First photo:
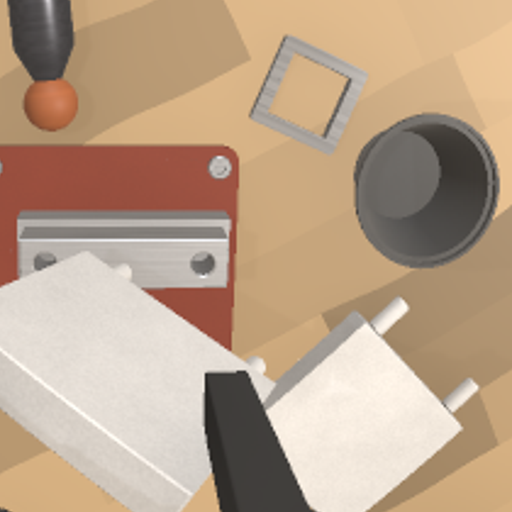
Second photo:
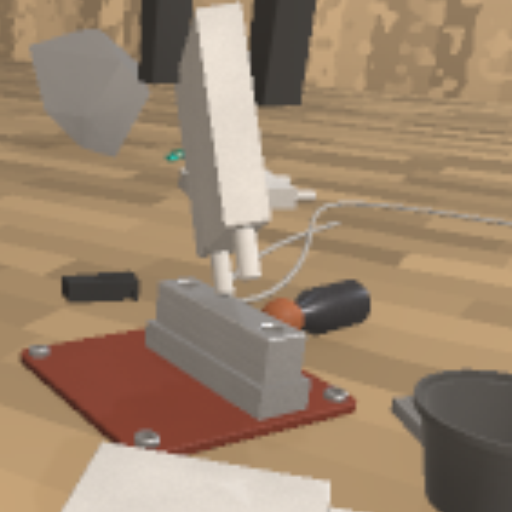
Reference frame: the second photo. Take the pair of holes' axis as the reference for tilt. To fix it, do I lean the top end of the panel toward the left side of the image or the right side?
Right side
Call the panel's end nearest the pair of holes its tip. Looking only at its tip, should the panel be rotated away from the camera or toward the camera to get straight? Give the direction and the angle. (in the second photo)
Away from the camera, 22.8°
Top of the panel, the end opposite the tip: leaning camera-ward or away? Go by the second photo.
Away
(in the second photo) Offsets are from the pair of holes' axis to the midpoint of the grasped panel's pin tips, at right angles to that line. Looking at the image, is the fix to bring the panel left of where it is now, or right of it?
The fix is to bring it left.
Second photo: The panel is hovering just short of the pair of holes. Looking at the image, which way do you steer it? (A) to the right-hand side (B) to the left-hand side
B
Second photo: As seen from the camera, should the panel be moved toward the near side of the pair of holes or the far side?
far
